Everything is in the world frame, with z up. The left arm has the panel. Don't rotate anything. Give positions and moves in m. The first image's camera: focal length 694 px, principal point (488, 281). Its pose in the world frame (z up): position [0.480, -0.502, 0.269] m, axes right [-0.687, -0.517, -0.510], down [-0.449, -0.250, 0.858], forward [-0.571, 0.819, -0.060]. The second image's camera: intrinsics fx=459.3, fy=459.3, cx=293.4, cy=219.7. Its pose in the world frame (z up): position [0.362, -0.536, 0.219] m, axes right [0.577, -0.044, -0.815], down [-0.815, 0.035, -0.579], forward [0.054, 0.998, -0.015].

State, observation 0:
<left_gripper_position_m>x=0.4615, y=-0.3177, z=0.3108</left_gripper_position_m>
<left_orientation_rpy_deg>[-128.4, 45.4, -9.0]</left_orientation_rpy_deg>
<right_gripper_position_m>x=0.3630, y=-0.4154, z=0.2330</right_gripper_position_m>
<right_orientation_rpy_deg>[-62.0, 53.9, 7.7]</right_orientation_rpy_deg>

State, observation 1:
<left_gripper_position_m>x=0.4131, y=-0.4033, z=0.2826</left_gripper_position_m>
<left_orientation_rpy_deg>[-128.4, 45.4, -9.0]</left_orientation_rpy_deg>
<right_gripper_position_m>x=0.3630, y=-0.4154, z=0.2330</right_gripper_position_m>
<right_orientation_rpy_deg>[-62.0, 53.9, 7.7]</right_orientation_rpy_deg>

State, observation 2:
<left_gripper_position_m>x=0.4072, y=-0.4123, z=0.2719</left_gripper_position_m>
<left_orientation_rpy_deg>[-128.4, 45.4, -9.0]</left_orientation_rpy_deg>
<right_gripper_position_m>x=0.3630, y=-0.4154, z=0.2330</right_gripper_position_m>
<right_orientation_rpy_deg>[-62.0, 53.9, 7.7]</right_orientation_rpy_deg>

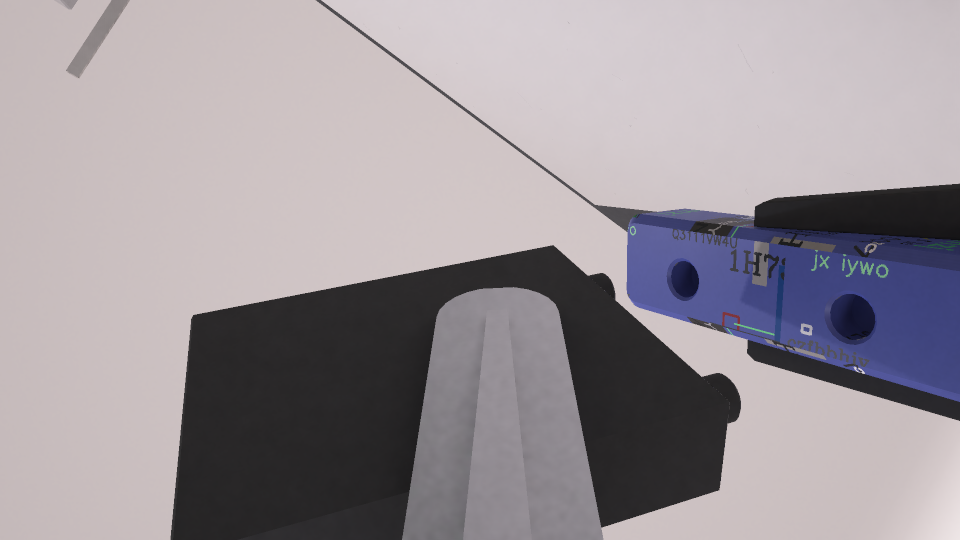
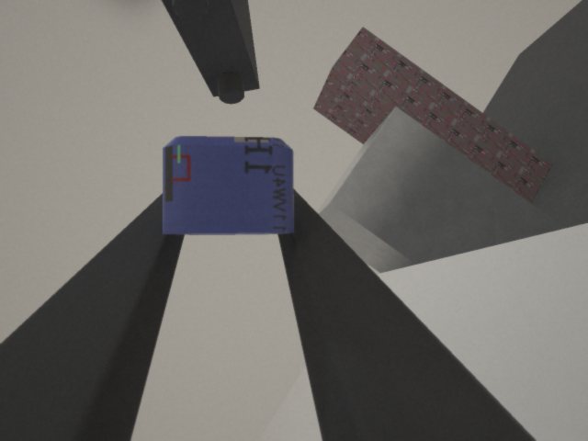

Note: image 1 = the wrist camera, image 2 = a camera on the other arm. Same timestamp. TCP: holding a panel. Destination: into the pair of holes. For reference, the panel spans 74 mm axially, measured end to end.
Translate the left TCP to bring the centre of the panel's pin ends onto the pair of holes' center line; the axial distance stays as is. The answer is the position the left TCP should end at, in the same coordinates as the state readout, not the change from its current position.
x=0.4086, y=-0.4103, z=0.2700

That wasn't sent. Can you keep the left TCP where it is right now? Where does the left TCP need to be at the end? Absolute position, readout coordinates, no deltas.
x=0.4072, y=-0.4123, z=0.2719
